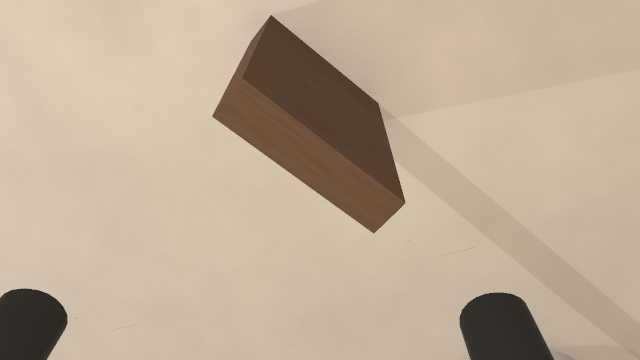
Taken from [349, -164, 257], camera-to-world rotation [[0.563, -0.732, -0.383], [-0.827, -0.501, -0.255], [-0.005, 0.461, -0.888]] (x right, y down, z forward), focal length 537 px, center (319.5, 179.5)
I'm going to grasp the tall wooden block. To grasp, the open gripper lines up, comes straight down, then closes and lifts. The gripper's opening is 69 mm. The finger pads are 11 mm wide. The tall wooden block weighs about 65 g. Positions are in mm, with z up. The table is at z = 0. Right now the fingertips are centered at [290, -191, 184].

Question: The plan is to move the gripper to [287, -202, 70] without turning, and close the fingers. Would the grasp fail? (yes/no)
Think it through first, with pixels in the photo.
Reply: Open fingertips: [221, 122] and [407, 124]
Their height above the table: 70 mm
Way in: clear.
The fingers overlap it by 30 mm from their tips.
They meet a corner or a slope.
That's too steep for friction to hold.
Answer: yes

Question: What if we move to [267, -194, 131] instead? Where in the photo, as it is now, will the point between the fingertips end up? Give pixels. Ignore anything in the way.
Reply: [246, 242]

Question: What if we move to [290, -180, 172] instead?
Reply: [219, 247]

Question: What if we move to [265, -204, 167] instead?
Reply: [258, 358]

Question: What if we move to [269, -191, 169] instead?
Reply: [220, 329]

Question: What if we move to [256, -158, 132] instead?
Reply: [112, 211]

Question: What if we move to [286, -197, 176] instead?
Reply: [281, 315]
